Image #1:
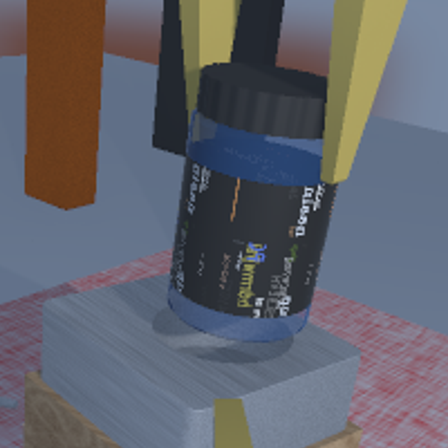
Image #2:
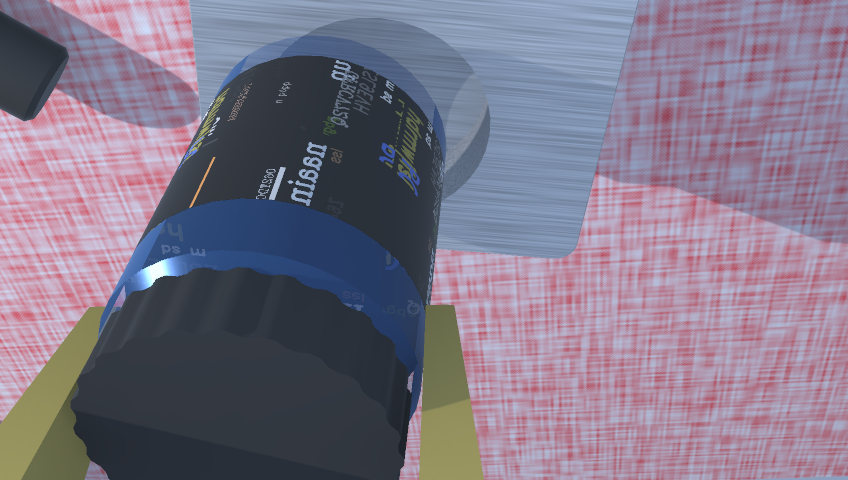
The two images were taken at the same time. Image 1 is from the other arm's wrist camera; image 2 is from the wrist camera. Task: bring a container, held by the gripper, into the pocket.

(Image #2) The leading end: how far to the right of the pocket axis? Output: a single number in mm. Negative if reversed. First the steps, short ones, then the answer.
Leading end at [330, 138], pocket at [375, 125]
Gap along the axis ≈ 12.0 mm
Pushed straight in, it lands at [336, 109]
Its miss has a component of 40.4 px left
Scale that way ≈ 4.39 px/mm
Offset = 40.4 / 4.39 = 9.2 mm
Answer: -9.2
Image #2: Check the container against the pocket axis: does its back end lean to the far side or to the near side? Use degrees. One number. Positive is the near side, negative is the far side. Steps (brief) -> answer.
If it were straight, the container would be seen about 34° from end-on
It's seen about 35° from end-on
Its back end leans 35 - 34 = 1° to the far side, so its leading end points to the near side
Answer: -1
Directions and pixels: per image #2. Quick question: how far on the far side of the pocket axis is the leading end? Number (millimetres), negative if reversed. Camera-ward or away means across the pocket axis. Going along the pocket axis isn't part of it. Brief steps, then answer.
Image #2: leading end at [330, 138], pocket at [375, 125]
Image #1: leading end at [236, 311], pocket at [222, 329]
Let g be the gap along the axis, d the offset away from image #2's camera, and s the offset to the right in image #2
s ≈ -9.2 mm
In image #2 it looks 4.4 mm out along the axis: 0.54 g + 0.84 d + 0.04 s = 4.4
In image #1 it looks 7.2 mm out along the axis: 0.9 g + 0.26 d + 0.34 s = 7.2
Solving: g = 12.1 mm, d = -2.1 mm
Answer: -2.1
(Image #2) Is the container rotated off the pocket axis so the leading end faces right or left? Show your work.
Leading end at [330, 138]
50 mm back along its center line: [282, 297]
If it were straight, that would be at [294, 297]
The difference has a component of 11.7 px left
At about 5.86 px/mm, that's 11.7 / 5.86 = 2.0 mm
Its back end leans asin(2.0 / 50) = 2° that way, so its leading end points right
Answer: right
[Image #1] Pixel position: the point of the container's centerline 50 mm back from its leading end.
[260, 176]
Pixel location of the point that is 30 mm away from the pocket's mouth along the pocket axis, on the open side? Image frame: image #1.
[232, 254]
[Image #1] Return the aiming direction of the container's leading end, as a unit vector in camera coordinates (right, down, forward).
[-0.12, 0.88, 0.47]
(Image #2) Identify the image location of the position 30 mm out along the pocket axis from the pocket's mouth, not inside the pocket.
[362, 204]
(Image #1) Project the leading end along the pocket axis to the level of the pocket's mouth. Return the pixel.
[232, 340]
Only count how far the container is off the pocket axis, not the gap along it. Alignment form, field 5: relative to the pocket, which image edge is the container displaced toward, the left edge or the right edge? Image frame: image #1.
Right edge
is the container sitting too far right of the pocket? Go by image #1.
yes
